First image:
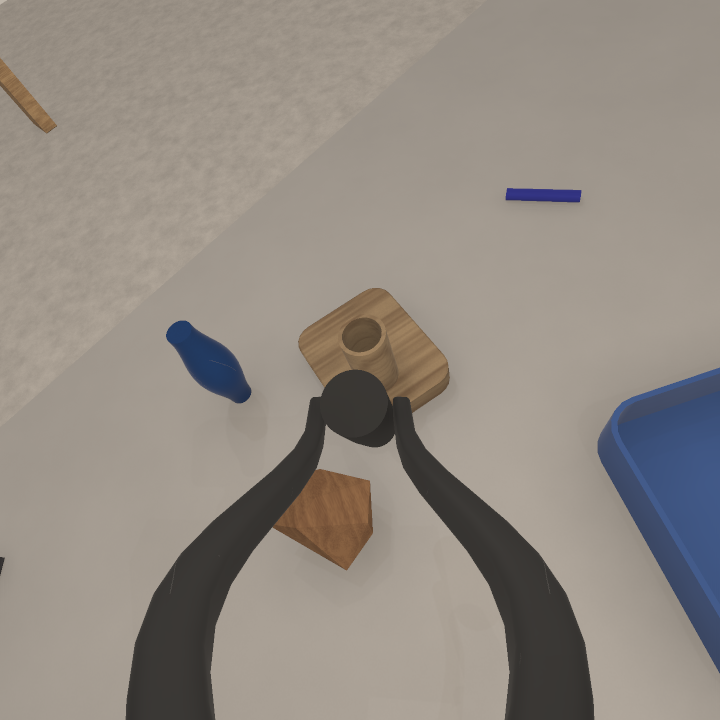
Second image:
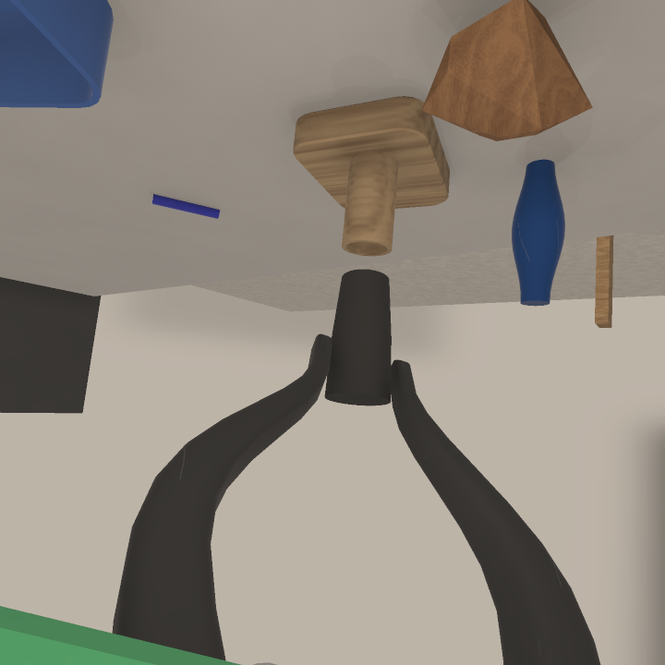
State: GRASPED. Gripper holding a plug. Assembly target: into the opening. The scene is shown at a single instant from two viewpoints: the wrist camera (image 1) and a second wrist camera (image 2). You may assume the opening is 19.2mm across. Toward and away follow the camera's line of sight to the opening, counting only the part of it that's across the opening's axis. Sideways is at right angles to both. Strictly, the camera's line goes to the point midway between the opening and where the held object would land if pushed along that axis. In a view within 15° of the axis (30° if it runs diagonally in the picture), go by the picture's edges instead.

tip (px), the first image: [374, 425]
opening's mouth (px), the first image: [361, 334]
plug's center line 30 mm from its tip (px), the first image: [359, 409]
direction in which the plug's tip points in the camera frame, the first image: [0.18, 0.29, 0.94]
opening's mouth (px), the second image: [366, 248]
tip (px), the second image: [365, 279]
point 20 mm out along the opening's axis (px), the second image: [363, 290]
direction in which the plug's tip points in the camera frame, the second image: [0.08, -0.95, 0.31]
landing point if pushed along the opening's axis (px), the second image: [372, 193]
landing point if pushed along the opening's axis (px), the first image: [388, 451]
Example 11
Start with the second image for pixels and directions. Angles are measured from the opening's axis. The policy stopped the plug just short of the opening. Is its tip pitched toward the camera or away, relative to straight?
Its tip is pitched away from the camera.
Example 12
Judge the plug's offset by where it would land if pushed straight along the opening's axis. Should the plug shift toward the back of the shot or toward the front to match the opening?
Toward the back
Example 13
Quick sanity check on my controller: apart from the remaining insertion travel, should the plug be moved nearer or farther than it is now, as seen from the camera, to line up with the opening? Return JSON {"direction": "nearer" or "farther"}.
{"direction": "farther"}
